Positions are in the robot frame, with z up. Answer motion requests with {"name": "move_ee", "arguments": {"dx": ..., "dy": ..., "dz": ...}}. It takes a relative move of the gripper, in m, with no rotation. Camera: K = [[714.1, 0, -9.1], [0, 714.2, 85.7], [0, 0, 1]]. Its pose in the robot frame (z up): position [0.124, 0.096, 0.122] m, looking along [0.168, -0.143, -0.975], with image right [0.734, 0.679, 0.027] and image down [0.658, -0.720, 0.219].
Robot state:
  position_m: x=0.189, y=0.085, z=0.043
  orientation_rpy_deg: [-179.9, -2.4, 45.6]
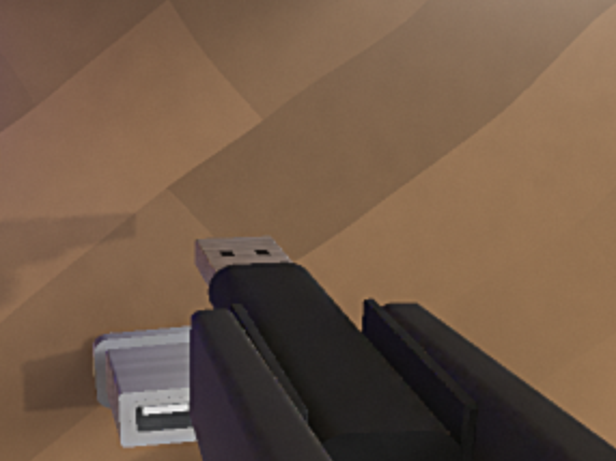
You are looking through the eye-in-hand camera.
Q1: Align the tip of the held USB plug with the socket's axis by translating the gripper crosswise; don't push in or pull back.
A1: {"name": "move_ee", "arguments": {"dx": 0.016, "dy": -0.028, "dz": 0.000}}
